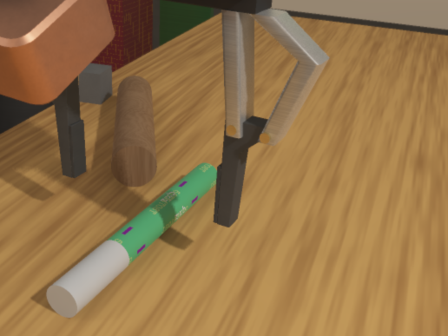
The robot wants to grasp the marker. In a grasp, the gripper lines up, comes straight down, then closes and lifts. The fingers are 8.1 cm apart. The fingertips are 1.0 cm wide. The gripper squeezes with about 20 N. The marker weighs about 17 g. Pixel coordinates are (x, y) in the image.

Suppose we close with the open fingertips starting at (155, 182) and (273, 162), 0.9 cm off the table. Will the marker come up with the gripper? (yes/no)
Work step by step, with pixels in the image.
Way in: clear.
The fingers overlap it by 0.7 cm from their tips.
They only catch its edge, so the first finger pushes it aside.
Answer: no
